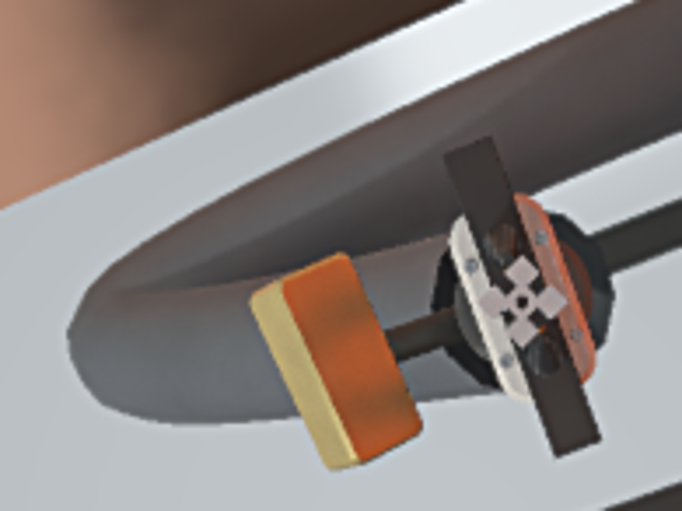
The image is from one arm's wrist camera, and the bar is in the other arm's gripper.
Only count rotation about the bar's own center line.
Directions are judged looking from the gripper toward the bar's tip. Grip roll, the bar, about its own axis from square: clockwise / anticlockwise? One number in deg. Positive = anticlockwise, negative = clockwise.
-24
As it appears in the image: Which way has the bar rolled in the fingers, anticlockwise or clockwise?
anticlockwise
